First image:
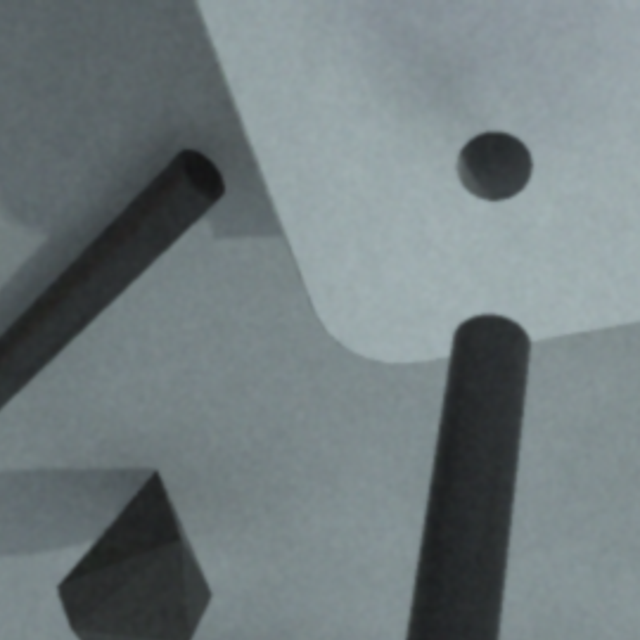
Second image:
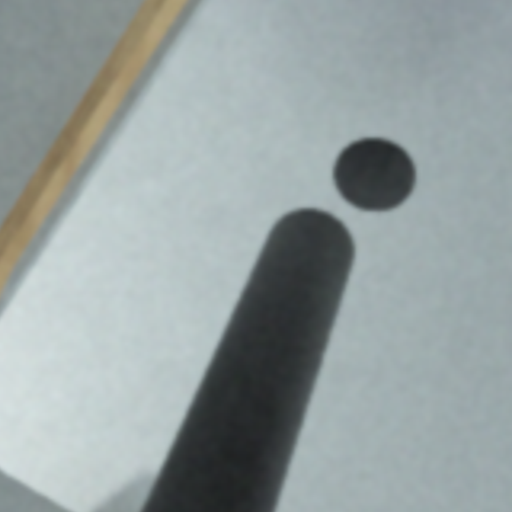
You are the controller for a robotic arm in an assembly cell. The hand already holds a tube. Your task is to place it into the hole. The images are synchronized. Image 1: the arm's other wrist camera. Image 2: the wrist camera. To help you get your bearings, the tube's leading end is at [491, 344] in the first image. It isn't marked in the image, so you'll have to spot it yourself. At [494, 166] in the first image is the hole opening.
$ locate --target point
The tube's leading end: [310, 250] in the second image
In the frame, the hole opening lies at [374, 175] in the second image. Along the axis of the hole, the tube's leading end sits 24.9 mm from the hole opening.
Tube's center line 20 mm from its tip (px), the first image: [472, 490]
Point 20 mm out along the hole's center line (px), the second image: [357, 267]
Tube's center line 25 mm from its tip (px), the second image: [268, 358]
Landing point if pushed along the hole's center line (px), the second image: [336, 136]
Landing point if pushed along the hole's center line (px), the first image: [493, 212]

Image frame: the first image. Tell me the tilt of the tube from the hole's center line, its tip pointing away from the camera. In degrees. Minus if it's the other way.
-7

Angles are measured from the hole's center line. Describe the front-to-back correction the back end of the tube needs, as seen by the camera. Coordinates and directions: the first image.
Leaning toward the camera

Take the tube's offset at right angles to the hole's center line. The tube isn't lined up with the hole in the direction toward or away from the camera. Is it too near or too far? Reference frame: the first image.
Too far

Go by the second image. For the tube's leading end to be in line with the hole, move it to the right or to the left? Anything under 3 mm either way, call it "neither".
Right

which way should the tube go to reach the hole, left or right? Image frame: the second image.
right

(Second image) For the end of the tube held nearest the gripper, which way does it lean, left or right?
left

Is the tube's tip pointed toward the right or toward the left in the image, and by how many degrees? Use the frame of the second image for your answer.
Toward the right, 3°
